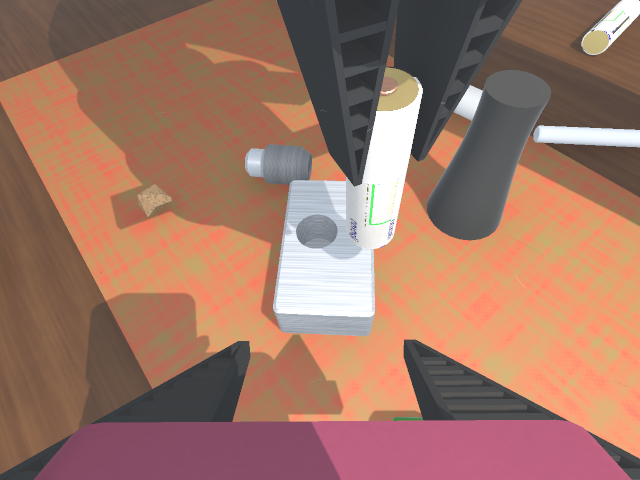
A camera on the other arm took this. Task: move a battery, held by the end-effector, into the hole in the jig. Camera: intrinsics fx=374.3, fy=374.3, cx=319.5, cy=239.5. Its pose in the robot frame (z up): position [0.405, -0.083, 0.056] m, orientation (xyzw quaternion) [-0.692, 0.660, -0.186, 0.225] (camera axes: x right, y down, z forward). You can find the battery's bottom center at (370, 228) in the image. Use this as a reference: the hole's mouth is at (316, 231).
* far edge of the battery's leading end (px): (369, 209)
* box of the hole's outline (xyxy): [296, 214, 337, 248]
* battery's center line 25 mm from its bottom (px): (373, 192)
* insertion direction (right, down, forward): [0.04, 0.56, 0.83]
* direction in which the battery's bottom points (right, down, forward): [0.06, 0.53, 0.85]
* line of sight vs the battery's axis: 33.9 degrees
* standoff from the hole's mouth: 28.2 mm
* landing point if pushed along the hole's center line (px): (366, 261)
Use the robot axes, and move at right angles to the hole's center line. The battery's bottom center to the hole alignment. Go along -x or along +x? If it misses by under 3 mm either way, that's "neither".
+x
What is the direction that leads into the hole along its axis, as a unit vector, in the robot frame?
[0.00, 0.00, -1.00]
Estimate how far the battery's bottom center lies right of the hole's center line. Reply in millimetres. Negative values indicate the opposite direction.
25.4
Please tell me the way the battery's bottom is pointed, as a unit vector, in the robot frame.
[0.03, -0.02, -1.00]
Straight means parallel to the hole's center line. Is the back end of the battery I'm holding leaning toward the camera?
Yes.
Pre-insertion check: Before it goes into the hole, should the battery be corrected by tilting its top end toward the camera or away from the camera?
Its top end should be tilted 1.9° away from the camera.
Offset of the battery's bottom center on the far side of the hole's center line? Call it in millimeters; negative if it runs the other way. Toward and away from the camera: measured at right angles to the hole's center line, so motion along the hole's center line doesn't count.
-18.4
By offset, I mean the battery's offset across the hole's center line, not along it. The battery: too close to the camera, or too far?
Too close
